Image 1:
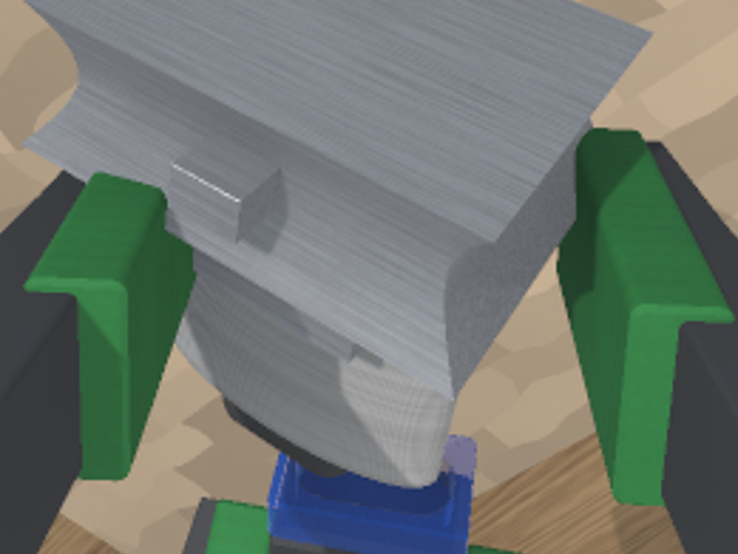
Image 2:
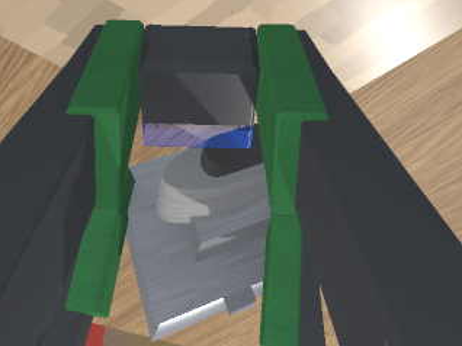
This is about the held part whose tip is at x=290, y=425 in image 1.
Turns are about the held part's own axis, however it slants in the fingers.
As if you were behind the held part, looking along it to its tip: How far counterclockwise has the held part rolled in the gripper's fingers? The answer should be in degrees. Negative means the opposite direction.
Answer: -29

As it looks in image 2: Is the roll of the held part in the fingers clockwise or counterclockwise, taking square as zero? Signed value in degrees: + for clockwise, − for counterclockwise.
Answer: -29
